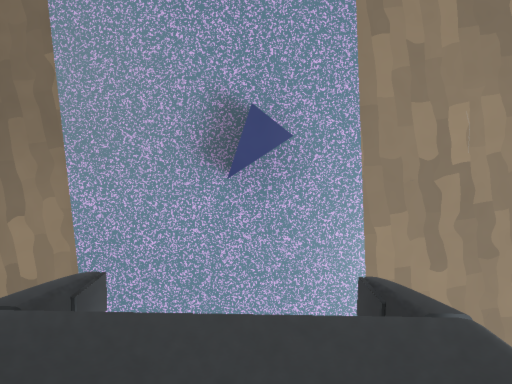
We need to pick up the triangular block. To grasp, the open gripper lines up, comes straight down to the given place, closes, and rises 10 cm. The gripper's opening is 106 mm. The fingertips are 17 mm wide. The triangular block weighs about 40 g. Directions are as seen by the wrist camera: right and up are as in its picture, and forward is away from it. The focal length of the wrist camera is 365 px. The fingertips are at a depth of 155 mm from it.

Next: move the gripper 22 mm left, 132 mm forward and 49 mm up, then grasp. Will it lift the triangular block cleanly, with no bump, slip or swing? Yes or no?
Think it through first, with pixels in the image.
Open fingertips: [147, 182] and [282, 185]
Their height above the table: 29 mm
Way in: clear.
The fingers overlap it by 11 mm from their tips.
They only catch its edge, so the first finger pushes it aside.
Answer: No
